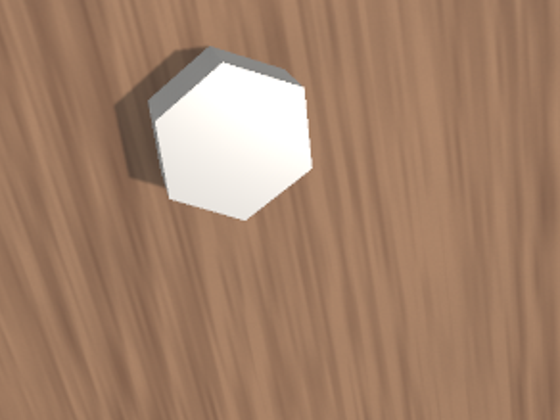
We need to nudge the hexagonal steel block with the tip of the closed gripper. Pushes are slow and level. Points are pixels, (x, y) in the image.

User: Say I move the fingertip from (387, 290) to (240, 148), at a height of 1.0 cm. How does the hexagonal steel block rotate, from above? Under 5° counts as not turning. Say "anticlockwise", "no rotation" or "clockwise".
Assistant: no rotation
